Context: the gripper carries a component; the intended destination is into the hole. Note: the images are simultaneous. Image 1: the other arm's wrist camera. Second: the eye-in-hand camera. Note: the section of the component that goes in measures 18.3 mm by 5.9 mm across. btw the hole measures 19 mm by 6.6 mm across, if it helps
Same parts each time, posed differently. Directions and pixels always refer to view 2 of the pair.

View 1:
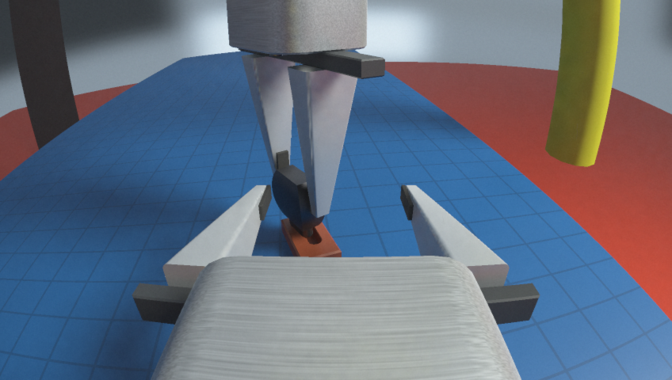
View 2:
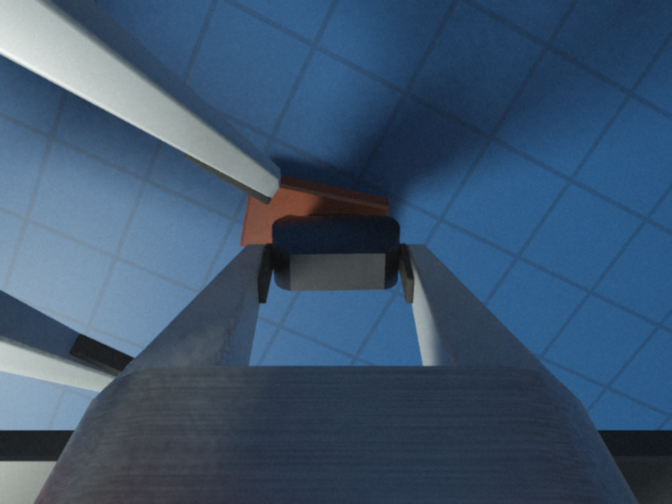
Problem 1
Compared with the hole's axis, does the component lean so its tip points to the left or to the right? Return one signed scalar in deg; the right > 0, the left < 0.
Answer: -1

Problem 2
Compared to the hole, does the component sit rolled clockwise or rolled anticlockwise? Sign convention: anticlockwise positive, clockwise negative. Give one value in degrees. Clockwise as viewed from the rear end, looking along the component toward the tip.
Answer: 13

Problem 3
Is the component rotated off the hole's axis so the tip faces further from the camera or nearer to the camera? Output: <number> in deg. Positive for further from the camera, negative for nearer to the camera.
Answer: 1
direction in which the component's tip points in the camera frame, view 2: [-0.03, -0.39, 0.92]

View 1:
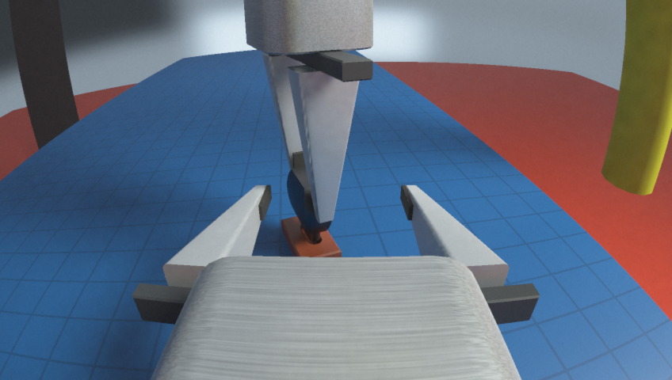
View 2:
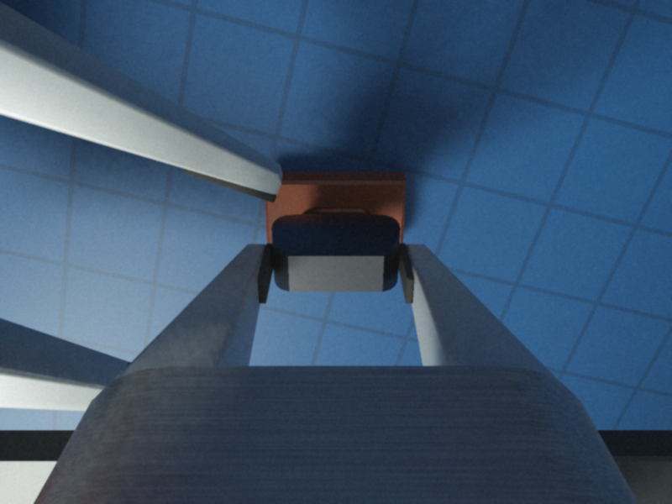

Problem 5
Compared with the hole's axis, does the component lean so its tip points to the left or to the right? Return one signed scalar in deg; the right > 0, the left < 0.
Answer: 0

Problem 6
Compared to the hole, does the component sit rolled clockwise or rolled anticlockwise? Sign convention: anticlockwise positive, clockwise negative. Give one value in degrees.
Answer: 0

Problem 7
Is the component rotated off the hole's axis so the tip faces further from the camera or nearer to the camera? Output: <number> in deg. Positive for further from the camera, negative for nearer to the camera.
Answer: 0
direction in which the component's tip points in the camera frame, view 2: [0.00, -0.42, 0.91]
